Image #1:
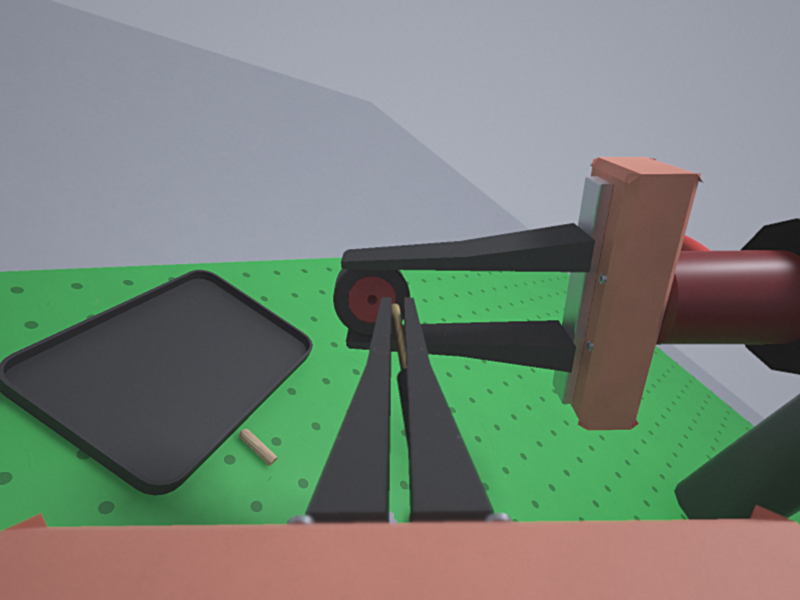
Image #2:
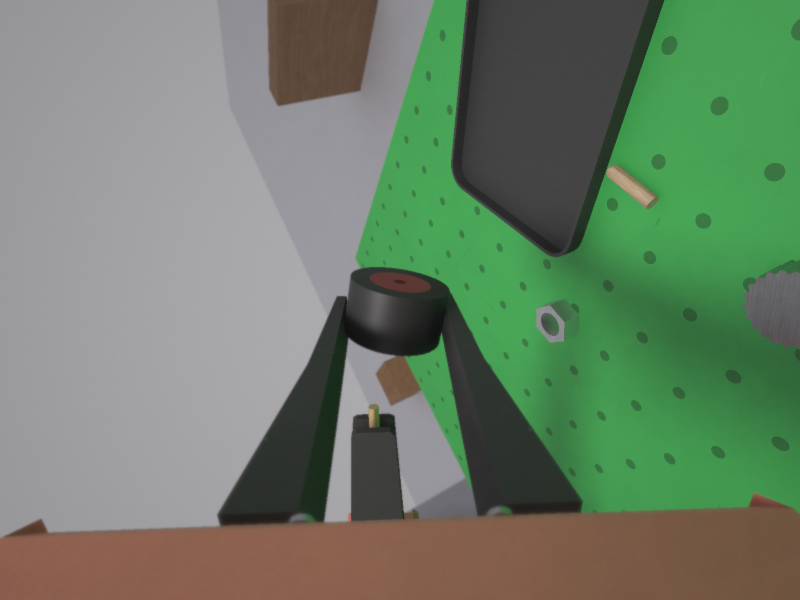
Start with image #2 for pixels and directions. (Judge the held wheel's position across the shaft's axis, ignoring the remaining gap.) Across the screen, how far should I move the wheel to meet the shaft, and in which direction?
8 mm to the left

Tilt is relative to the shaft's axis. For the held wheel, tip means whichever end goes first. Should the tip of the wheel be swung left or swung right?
It should be swung right.

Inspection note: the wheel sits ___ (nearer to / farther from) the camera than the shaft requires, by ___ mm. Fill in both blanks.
Farther from, 8 mm

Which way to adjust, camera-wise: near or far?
Near.
